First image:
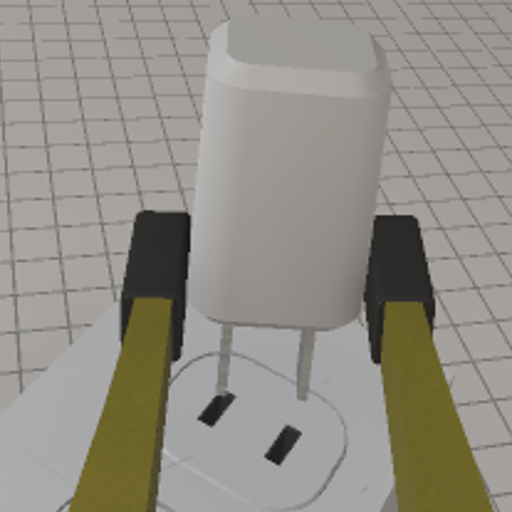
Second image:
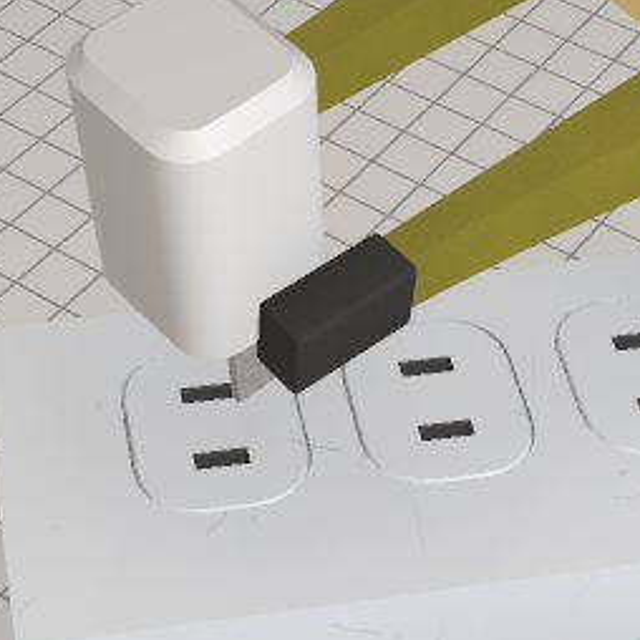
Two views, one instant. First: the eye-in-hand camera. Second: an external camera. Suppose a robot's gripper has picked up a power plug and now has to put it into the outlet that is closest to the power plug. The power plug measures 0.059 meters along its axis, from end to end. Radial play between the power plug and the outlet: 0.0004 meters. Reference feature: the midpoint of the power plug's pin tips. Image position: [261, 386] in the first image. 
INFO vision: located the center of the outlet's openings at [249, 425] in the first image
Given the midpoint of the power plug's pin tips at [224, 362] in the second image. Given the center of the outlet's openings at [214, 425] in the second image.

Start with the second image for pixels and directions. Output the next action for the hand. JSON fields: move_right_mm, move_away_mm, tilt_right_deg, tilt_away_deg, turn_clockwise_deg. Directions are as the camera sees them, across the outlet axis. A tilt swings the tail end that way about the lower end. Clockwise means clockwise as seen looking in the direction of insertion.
{"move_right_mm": -1.5, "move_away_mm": -1.8, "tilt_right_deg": 4, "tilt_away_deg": 6, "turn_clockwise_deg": 29}
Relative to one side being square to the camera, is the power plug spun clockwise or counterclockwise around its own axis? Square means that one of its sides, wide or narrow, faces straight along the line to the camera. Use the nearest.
counterclockwise
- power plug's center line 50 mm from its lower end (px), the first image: [294, 99]
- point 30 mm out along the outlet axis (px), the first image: [274, 282]
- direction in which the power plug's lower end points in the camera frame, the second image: [0.06, 0.60, 0.80]
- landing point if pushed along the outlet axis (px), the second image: [225, 415]
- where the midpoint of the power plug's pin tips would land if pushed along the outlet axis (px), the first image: [252, 437]
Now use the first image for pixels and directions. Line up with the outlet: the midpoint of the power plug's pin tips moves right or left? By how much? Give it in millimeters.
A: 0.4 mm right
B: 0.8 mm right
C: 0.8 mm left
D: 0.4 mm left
C
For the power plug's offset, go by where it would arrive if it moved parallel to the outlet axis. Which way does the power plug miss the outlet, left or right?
right
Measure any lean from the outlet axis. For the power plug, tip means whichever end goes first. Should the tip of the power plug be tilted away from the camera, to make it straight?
Yes
